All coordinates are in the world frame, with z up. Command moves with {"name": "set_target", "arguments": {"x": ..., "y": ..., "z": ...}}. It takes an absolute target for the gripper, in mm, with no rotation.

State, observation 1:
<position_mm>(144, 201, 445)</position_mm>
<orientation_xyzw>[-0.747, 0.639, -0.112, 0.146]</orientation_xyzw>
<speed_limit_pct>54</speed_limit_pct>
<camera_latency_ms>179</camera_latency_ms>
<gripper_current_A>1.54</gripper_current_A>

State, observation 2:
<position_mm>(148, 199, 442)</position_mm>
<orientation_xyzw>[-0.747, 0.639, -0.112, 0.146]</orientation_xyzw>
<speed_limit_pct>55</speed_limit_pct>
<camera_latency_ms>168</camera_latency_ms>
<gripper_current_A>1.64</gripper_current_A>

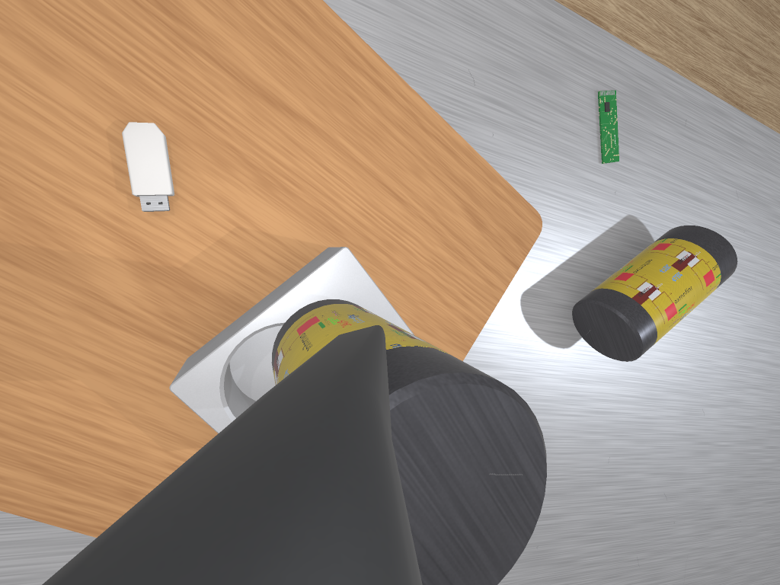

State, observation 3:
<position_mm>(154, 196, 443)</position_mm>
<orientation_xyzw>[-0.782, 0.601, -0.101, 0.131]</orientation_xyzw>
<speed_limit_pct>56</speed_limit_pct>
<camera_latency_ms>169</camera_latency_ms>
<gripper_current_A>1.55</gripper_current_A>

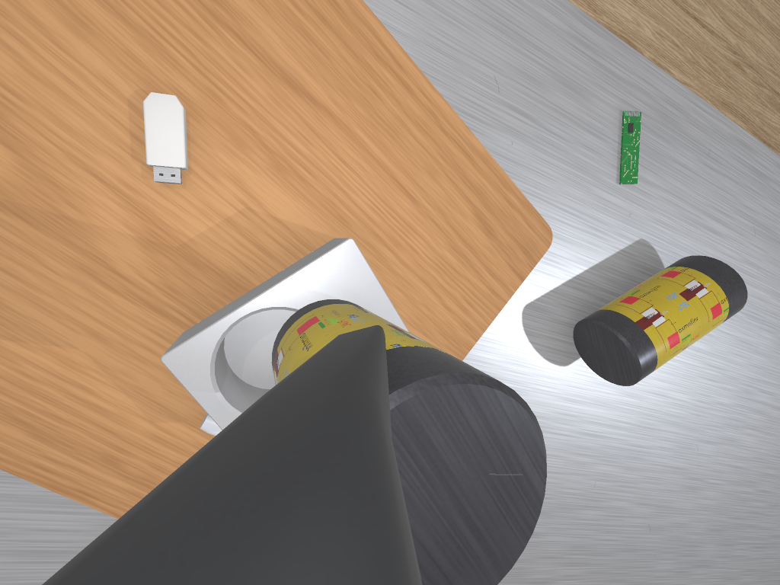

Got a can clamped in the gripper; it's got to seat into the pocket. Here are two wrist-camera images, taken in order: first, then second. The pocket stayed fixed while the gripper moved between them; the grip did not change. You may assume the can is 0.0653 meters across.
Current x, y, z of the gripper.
(154, 196, 443)
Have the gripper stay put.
{"name": "set_target", "arguments": {"x": 154, "y": 196, "z": 443}}
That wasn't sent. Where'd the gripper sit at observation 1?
(144, 201, 445)
